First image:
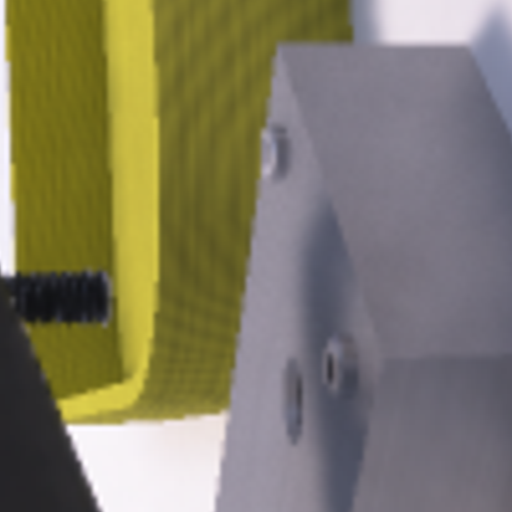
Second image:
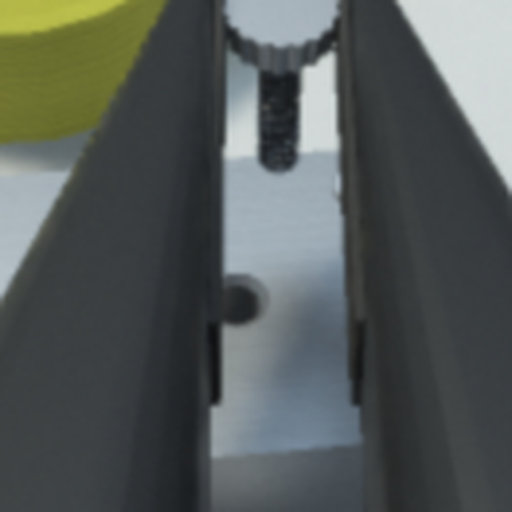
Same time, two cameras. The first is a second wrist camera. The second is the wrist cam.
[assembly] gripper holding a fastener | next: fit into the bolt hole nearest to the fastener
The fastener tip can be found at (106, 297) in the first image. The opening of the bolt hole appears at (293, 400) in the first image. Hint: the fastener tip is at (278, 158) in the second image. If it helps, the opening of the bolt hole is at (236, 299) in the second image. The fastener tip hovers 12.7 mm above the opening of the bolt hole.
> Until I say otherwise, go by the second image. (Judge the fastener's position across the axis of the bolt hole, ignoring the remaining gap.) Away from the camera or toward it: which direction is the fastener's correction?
Toward the camera.

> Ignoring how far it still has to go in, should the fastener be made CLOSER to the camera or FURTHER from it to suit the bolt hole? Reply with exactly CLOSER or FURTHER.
CLOSER

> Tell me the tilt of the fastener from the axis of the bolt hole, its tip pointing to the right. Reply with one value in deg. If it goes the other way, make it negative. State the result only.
-1
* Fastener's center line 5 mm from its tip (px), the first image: (34, 298)
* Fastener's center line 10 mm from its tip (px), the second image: (279, 84)
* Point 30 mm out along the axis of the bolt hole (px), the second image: (231, 84)
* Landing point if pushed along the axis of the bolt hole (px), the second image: (277, 242)
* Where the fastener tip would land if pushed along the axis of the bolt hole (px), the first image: (284, 292)
